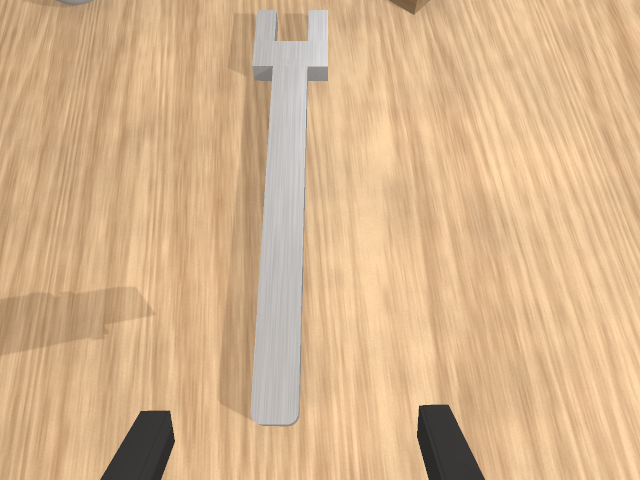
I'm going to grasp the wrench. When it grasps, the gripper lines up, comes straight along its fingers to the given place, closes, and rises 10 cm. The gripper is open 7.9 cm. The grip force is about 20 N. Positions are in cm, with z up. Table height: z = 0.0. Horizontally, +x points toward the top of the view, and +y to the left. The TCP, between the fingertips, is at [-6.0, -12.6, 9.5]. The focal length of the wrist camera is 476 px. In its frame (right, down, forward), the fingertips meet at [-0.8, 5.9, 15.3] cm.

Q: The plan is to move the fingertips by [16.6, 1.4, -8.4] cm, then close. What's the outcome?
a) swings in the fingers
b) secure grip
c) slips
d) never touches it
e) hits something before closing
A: b

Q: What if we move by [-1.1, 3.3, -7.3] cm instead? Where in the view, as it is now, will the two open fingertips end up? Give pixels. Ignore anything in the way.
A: [143, 461] and [318, 458]

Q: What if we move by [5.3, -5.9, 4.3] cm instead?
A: [359, 219] and [635, 213]

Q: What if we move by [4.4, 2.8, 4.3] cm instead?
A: [49, 247] and [333, 241]

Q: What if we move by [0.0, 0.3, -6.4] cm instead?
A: [206, 434] and [384, 430]

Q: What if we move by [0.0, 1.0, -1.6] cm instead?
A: [157, 428] and [380, 423]
